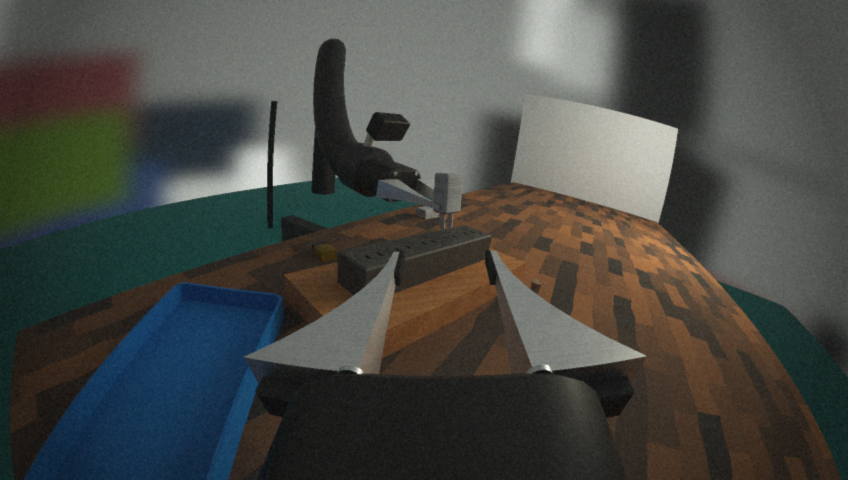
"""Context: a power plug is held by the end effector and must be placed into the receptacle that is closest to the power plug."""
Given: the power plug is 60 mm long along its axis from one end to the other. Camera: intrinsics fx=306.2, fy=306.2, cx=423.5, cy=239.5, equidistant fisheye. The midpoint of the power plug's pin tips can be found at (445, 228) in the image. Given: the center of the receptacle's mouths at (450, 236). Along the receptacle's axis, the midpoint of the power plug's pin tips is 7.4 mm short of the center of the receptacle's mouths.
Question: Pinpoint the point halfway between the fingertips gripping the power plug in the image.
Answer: (449, 206)

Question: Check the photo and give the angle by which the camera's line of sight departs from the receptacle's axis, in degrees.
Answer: 72°

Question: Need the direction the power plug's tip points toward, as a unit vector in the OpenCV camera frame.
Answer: [-0.04, 0.97, 0.26]

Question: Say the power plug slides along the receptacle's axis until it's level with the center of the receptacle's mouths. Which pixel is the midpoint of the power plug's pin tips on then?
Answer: (444, 234)

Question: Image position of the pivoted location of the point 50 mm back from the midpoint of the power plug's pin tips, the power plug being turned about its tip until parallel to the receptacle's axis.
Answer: (452, 183)

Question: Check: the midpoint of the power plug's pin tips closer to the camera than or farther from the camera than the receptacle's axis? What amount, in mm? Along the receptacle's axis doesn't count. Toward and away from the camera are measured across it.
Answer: Hard to tell from this view: probably between 4.0 mm closer and 11.0 mm farther. A closer look or another angle would help.

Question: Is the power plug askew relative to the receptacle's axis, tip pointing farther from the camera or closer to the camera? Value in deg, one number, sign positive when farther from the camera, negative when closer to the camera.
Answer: -4

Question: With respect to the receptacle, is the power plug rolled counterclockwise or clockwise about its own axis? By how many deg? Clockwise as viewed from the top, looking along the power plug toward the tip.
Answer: Can't tell exactly from this view: probably between 9° clockwise and 27° counterclockwise. A closer look or another angle would help.

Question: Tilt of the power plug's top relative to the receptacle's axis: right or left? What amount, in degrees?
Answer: left, 5°

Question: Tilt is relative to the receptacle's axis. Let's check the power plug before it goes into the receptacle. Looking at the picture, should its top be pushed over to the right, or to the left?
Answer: Right
